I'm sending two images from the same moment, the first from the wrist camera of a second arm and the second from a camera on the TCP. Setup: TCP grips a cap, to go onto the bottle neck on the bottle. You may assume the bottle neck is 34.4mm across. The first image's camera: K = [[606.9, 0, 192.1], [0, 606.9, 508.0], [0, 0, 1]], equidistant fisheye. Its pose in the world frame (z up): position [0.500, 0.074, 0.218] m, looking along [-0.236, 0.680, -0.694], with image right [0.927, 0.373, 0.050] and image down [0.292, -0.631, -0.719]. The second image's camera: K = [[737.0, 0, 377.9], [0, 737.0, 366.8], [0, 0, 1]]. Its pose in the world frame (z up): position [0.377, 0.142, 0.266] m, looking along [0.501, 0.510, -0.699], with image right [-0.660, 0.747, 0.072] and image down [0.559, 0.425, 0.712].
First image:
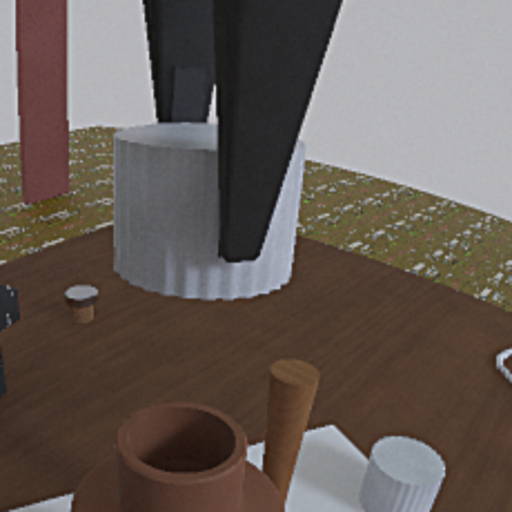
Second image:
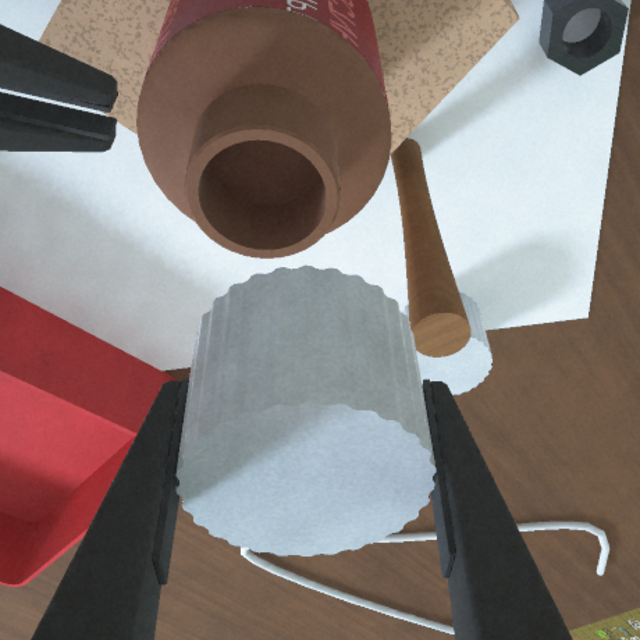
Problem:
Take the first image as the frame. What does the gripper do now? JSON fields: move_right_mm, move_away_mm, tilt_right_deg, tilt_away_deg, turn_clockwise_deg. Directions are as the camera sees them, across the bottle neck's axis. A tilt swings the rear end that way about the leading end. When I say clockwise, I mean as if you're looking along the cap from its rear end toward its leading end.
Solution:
{"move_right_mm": -2.7, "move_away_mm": -10.7, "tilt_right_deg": 0, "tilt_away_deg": 0, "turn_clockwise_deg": 0}
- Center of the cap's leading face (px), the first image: x=202, y=264
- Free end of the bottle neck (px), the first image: x=181, y=437
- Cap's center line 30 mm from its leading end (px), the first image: x=209, y=139
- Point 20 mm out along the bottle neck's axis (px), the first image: x=185, y=371
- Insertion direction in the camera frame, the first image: [-0.05, 0.72, 0.69]
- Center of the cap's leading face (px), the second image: x=306, y=352
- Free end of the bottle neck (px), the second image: x=263, y=198
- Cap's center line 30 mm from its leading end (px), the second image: x=308, y=483
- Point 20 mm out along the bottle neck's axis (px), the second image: x=259, y=252
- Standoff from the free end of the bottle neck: 43 mm
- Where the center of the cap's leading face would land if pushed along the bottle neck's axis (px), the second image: x=305, y=220
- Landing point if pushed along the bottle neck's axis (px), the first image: x=193, y=414
